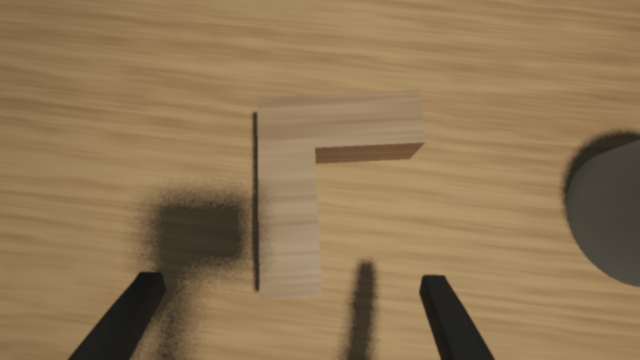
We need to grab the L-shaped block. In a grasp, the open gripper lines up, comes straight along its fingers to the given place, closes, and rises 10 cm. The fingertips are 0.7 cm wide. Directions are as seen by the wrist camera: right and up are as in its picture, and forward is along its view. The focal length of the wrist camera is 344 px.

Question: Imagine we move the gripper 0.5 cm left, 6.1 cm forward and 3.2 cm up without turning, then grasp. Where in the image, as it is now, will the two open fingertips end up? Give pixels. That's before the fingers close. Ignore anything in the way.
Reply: [206, 188] and [377, 190]

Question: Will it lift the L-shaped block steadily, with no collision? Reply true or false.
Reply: true
